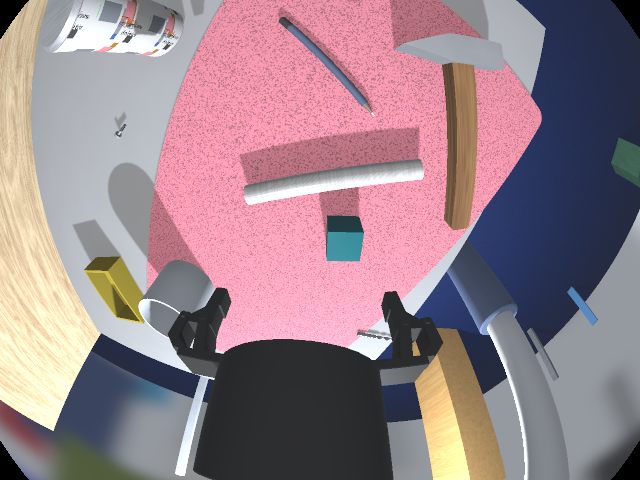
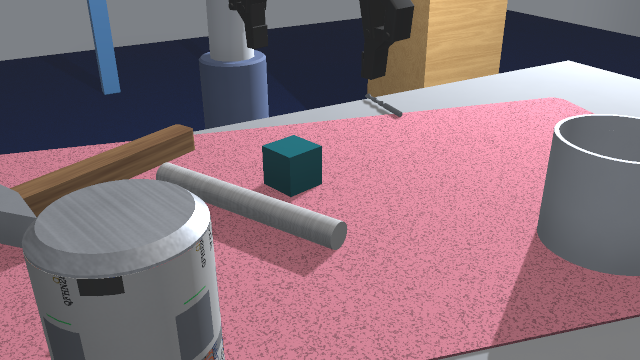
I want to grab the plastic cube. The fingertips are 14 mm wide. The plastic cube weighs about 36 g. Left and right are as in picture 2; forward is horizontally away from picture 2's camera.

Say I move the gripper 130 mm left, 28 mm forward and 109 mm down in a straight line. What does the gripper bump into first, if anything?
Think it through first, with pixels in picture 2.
Path of the gripper's tip: [310, 60] to [154, 184]
Height above the table: 112 mm to 2 mm
After 145 mm, a finger hits the hammer at [148, 146].
Answer: The hammer
